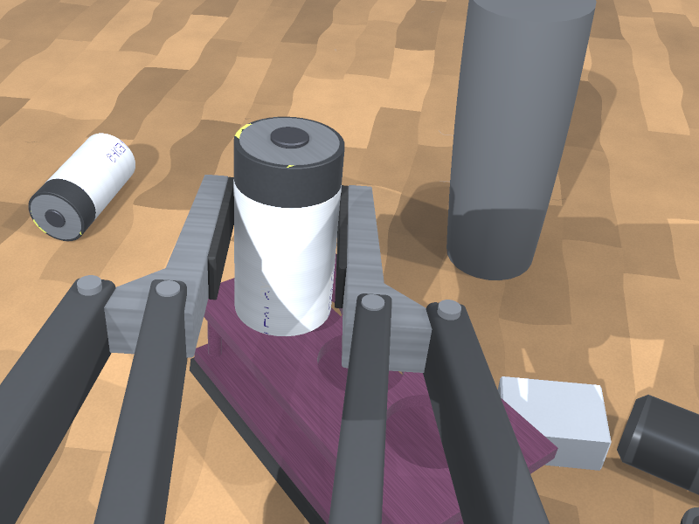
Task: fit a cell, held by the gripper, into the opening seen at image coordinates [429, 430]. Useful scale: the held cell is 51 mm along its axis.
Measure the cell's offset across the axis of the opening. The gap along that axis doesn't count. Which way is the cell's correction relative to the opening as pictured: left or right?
Right
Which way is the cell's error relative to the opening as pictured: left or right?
Left
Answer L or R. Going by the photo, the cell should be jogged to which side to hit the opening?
R
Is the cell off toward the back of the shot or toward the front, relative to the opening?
Toward the back
